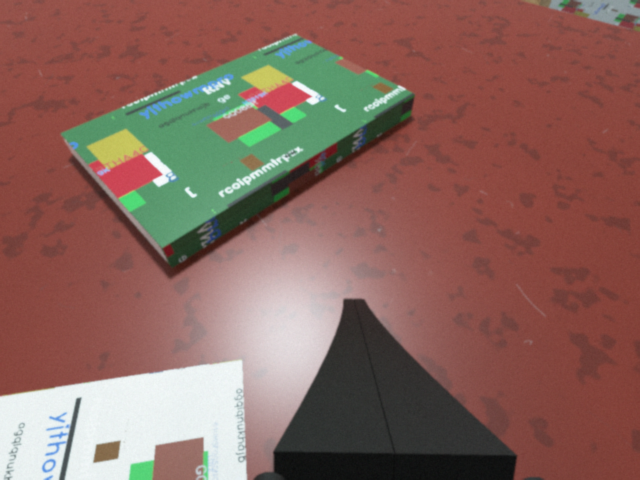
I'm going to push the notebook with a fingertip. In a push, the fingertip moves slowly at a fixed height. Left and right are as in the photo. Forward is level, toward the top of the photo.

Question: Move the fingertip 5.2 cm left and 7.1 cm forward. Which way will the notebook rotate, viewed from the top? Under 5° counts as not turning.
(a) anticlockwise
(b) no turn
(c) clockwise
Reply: c

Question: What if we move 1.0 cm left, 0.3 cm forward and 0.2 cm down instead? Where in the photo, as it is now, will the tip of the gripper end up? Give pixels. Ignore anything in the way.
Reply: [324, 302]

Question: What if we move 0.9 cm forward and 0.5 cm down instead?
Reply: [351, 291]
